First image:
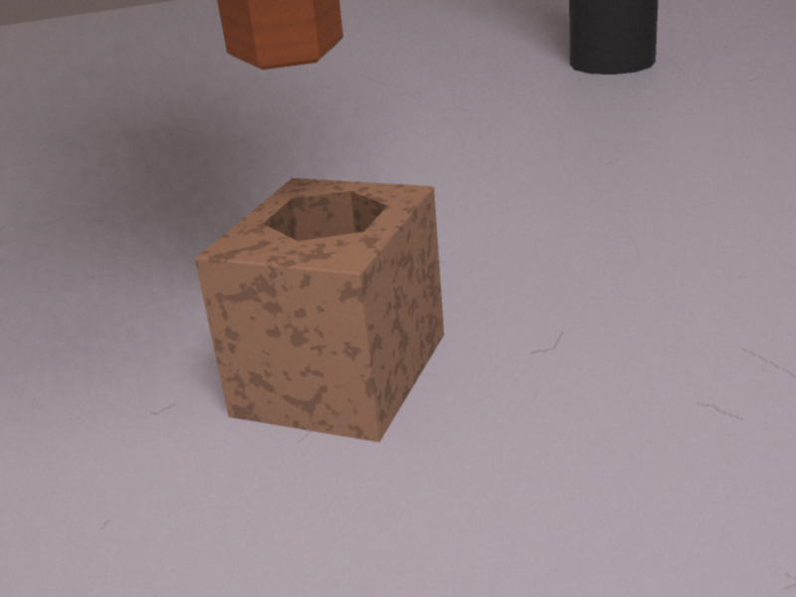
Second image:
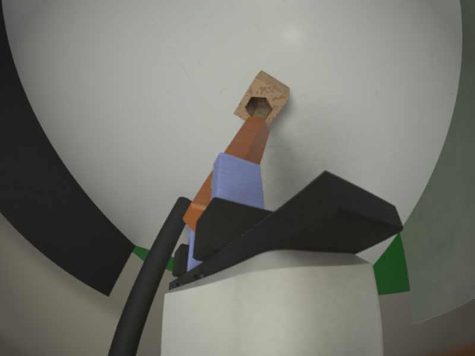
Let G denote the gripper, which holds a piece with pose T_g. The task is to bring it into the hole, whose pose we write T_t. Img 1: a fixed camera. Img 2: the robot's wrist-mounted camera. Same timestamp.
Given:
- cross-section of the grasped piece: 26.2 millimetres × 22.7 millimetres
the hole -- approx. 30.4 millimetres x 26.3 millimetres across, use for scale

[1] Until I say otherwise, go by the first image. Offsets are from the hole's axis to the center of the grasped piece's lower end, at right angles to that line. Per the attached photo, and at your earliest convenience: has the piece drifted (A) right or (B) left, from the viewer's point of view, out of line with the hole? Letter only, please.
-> B
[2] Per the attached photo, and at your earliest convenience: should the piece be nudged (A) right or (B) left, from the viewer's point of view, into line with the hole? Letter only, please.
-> A
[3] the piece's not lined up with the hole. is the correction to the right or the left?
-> to the right
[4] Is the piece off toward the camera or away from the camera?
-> away from the camera
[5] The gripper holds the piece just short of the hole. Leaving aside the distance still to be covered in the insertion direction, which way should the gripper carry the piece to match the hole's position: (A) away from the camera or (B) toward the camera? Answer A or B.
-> B
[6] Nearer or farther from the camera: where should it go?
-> nearer
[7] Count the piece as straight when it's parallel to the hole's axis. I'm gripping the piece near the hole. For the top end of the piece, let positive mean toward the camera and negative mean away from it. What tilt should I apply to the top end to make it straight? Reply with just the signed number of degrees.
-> -7.4
